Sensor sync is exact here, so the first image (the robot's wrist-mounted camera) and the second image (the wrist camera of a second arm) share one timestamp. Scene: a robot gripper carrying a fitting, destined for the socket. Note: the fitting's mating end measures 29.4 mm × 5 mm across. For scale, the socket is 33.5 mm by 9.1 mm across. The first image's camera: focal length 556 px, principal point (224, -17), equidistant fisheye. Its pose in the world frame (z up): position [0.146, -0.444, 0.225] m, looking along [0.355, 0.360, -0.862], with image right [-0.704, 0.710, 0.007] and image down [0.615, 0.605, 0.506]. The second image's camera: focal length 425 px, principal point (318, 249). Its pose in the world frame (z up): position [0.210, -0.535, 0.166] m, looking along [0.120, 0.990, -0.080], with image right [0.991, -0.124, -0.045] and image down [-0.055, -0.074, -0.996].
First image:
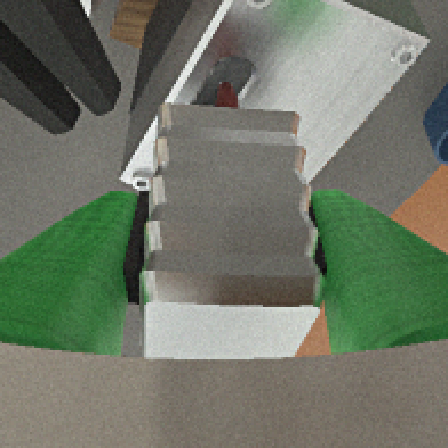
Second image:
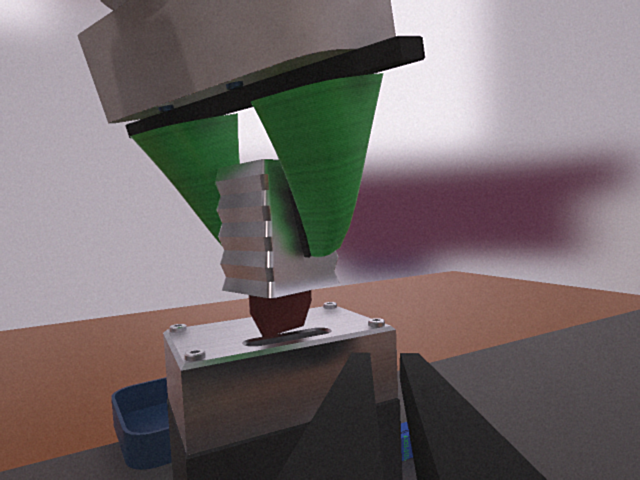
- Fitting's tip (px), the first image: (221, 111)
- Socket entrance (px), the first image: (212, 106)
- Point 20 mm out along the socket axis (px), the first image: (211, 165)
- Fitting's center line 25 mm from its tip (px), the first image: (222, 188)
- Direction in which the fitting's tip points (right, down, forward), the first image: [-0.01, -0.51, 0.86]
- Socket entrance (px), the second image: (288, 336)
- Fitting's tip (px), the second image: (283, 330)
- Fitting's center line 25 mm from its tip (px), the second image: (280, 265)
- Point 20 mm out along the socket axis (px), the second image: (285, 284)
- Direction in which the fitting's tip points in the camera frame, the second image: [0.05, 1.00, 0.08]
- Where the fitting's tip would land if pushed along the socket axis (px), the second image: (284, 335)
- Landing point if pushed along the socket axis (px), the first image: (221, 106)

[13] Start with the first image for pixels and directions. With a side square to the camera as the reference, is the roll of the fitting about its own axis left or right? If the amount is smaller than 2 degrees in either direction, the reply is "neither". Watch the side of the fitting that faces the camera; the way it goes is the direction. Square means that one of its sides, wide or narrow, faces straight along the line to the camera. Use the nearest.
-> Right

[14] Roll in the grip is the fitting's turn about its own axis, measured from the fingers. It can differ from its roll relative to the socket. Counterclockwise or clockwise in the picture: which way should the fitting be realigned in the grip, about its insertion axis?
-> counterclockwise

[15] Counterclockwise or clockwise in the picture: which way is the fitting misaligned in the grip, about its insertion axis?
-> clockwise

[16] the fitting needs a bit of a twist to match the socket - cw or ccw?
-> cw

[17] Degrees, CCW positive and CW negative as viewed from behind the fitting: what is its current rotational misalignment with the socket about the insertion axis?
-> 20°

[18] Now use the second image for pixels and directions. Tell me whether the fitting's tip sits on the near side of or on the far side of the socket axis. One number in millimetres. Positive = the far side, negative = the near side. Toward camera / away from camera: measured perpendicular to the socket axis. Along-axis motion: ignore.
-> 1.6

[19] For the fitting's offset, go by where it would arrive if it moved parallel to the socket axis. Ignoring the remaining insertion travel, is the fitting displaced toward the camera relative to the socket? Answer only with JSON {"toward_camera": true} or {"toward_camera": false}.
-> {"toward_camera": false}
